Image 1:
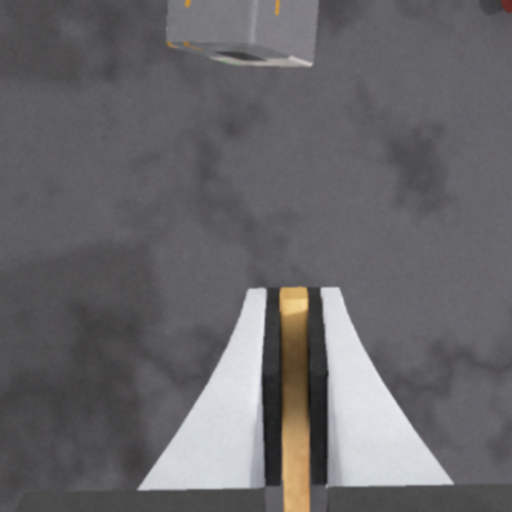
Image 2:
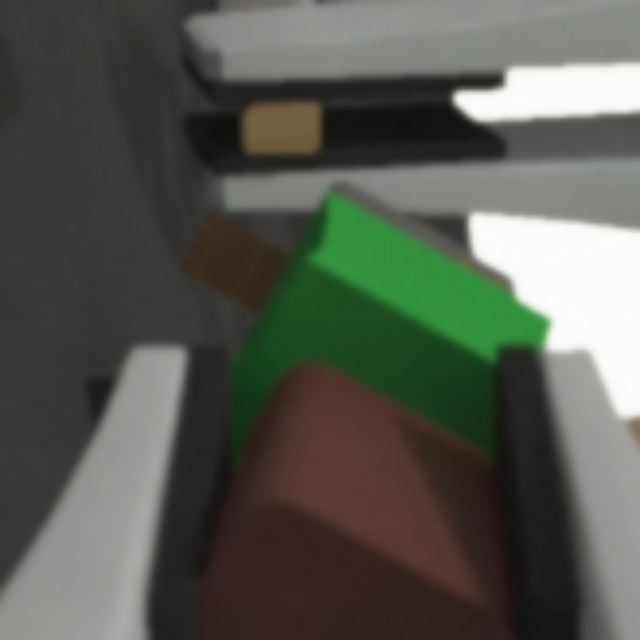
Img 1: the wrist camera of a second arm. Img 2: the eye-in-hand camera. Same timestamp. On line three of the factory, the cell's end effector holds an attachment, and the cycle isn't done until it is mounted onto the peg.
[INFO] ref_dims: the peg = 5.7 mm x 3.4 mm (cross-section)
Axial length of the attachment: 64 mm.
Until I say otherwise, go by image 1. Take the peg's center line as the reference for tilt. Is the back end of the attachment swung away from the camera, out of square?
Yes
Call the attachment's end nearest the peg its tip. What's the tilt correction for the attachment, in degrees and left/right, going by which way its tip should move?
6° right
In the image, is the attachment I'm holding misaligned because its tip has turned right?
No
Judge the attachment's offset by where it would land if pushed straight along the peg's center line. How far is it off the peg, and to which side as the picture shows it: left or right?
5.4 mm to the left
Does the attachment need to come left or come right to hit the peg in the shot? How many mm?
Right, 5.4 mm
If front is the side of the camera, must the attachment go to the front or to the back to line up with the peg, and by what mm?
To the back, 5.3 mm.
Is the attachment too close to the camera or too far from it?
Too close
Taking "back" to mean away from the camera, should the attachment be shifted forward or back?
back
